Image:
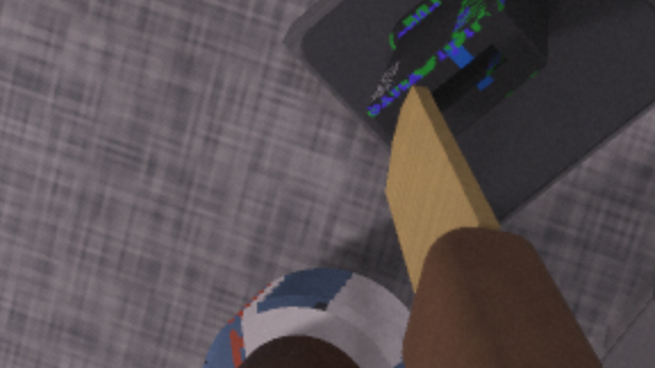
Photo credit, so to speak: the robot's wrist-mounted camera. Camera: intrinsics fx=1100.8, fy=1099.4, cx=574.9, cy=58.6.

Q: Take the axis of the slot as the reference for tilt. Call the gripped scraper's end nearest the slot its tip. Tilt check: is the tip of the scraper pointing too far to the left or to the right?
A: left
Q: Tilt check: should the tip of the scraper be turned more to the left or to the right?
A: right
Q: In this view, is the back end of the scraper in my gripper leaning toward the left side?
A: No
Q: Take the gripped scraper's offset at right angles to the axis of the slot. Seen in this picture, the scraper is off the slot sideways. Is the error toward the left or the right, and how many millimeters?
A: Toward the left, 6.7 mm
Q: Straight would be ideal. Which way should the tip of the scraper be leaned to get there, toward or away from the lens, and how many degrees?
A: Toward the lens, 9°
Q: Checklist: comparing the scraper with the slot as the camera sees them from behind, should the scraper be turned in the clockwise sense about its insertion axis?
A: Yes
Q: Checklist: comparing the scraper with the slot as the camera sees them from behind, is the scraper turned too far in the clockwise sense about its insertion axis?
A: No
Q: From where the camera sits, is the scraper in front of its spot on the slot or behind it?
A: behind
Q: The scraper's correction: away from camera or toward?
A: Toward the camera.
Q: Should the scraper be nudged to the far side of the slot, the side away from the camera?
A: No
